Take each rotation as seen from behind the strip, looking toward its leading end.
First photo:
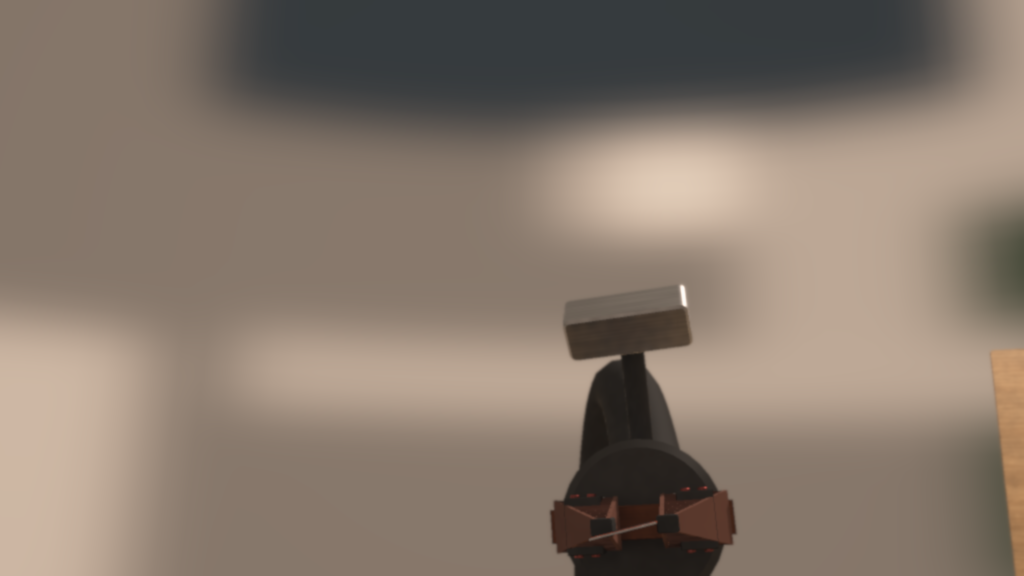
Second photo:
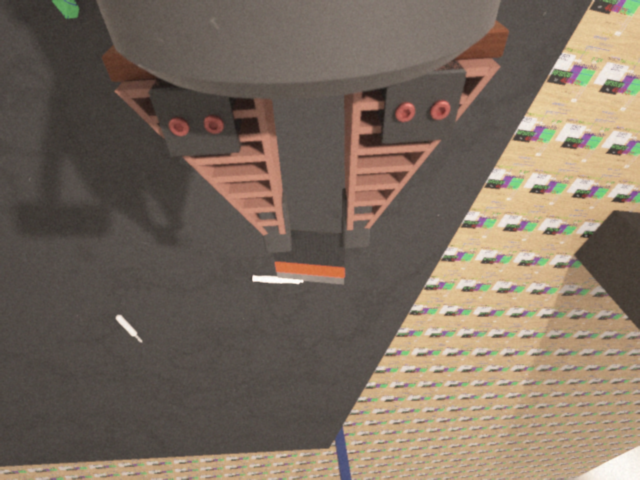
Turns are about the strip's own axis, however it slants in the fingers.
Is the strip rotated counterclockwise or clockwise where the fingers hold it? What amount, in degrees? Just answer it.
clockwise, 10.7°
